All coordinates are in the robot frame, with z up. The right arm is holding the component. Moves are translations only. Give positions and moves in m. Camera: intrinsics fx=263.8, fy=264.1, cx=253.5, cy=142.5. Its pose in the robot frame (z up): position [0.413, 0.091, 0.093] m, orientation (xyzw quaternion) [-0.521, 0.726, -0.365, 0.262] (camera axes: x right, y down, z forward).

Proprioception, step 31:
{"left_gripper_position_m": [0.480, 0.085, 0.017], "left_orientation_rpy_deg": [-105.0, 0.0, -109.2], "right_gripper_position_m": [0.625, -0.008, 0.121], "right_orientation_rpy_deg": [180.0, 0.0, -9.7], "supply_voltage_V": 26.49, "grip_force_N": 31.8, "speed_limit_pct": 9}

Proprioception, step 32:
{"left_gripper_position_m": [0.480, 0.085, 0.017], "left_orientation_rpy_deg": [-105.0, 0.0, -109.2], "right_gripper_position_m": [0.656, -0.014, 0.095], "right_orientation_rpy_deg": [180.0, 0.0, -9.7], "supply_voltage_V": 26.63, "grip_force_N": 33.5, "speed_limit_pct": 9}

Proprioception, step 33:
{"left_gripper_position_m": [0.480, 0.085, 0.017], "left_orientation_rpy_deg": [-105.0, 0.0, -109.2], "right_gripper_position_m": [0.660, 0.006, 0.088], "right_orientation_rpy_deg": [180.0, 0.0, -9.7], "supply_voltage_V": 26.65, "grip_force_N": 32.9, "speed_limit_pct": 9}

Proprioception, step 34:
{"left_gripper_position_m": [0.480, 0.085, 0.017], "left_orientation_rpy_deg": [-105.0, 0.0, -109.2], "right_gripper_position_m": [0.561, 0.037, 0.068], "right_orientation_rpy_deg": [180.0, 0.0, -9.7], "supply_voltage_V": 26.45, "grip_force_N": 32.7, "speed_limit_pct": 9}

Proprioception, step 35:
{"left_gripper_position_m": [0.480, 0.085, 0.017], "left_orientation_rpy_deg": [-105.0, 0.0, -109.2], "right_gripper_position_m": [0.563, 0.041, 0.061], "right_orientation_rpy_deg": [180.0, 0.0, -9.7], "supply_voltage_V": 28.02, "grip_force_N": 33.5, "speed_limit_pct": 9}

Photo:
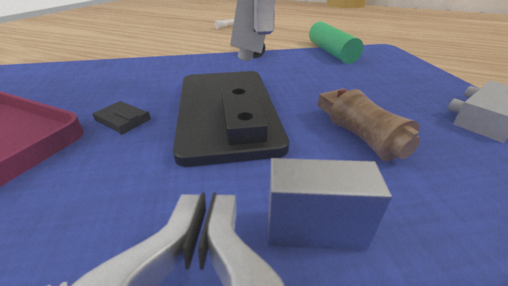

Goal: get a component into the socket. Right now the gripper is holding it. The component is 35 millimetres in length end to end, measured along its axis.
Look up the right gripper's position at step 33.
[0.660, 0.006, 0.088]
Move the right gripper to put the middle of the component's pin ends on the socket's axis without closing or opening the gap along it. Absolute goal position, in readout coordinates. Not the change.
[0.546, 0.051, 0.061]
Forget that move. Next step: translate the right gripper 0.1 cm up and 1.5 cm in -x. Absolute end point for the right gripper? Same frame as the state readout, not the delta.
[0.548, 0.041, 0.062]
